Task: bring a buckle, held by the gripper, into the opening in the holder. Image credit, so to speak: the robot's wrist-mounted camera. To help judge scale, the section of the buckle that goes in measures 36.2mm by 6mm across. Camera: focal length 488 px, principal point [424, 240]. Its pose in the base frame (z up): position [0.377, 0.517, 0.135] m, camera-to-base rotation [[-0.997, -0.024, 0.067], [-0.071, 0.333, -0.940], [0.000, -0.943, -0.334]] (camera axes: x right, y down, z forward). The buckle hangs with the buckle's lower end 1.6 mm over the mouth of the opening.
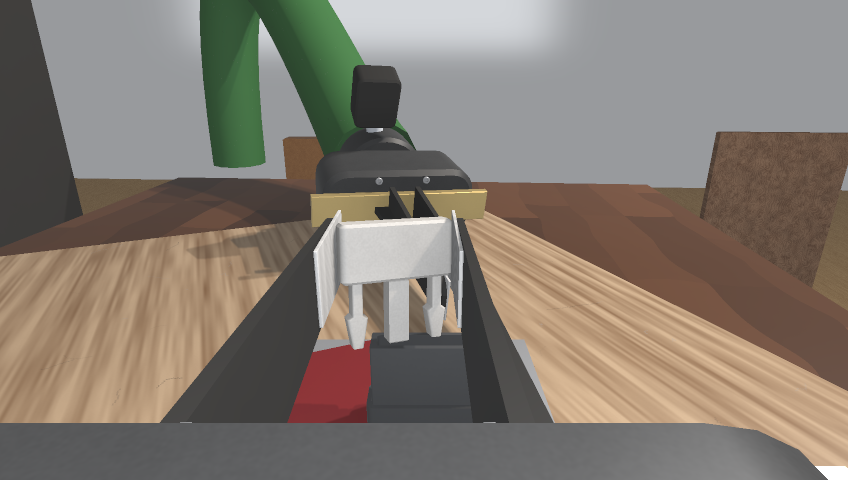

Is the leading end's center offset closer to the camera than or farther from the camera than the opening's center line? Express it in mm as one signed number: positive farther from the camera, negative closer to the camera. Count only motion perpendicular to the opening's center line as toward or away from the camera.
-2

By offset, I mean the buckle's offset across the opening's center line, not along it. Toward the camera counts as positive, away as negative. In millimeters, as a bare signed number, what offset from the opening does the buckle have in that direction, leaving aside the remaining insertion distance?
2

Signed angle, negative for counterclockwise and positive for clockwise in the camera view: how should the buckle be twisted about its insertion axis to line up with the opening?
22.7°

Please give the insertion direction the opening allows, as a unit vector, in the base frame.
[0.00, 0.00, -1.00]

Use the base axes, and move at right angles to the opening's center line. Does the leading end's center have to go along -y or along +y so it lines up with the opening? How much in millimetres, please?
-y, 3 mm

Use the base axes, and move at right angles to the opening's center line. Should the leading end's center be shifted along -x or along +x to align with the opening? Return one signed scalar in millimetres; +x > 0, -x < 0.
-11

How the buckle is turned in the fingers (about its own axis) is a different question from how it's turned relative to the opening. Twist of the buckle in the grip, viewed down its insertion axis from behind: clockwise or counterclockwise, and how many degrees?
Counterclockwise 22.8°

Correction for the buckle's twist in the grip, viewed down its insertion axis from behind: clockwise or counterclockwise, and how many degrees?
Clockwise 22.8°

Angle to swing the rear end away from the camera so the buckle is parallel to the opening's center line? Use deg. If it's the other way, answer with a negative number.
-8.8

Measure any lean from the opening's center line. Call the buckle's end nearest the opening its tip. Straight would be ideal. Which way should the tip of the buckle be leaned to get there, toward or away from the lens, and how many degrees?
Away from the lens, 8.8°

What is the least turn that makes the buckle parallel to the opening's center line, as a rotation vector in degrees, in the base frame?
[-9, 0, 0]
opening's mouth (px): [428, 340]
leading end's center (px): [396, 339]
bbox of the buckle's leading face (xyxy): [349, 330, 441, 349]
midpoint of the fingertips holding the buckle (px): [396, 241]
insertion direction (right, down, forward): [0.00, 0.94, 0.33]
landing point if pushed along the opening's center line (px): [396, 343]
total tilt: 8.8°
